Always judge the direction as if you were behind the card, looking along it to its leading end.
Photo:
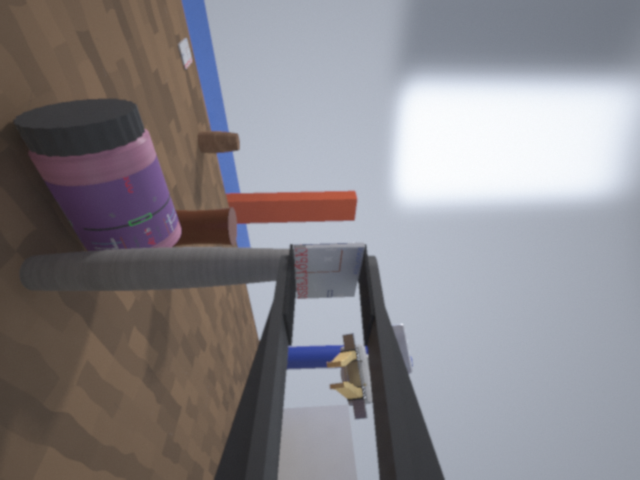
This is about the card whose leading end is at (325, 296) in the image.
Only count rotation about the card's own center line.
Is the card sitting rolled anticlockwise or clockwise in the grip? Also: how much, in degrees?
Anticlockwise, 4 deg
